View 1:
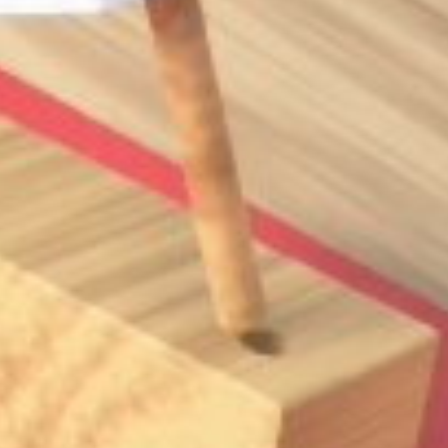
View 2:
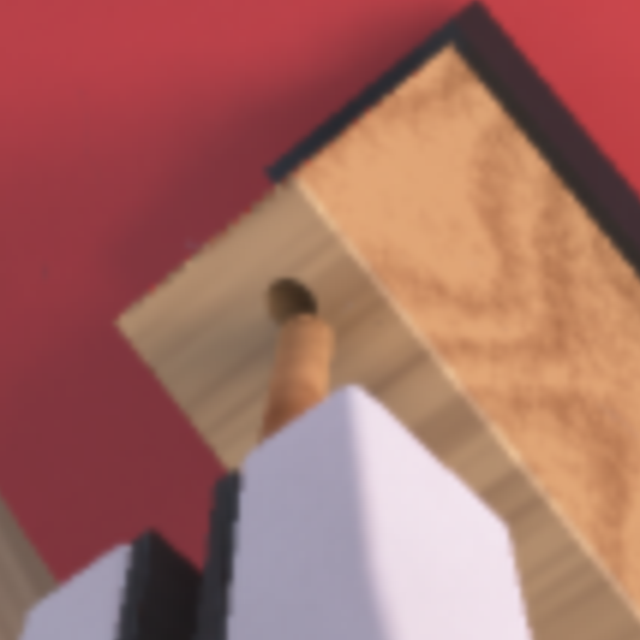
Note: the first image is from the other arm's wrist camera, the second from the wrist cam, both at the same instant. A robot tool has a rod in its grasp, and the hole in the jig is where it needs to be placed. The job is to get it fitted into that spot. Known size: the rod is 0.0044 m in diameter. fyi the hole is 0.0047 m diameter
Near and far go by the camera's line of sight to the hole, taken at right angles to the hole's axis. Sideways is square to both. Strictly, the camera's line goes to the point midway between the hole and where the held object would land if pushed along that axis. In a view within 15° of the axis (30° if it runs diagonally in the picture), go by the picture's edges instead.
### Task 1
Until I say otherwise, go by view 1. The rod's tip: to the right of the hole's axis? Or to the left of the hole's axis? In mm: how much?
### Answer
Left, 2 mm

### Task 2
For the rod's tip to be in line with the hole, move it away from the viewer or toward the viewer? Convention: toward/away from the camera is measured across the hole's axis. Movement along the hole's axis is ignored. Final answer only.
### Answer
Toward
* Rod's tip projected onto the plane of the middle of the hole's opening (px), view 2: [310, 333]
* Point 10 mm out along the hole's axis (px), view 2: [236, 358]
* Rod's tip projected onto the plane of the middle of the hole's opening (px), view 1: [243, 329]
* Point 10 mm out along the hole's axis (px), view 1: [284, 238]

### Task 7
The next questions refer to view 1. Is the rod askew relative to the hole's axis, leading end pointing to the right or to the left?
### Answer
Right

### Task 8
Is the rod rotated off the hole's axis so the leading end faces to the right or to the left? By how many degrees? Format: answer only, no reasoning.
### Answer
Right, 20°
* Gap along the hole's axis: 1 mm
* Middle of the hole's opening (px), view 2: [291, 305]
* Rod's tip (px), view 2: [306, 337]
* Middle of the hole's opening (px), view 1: [266, 342]
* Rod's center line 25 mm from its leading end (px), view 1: [184, 54]
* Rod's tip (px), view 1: [244, 321]

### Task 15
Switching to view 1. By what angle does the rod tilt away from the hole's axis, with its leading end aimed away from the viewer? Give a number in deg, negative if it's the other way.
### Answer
3

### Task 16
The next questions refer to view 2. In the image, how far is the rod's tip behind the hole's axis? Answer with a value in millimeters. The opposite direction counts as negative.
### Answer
1

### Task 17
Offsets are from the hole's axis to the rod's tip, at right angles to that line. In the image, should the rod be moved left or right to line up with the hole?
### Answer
Left
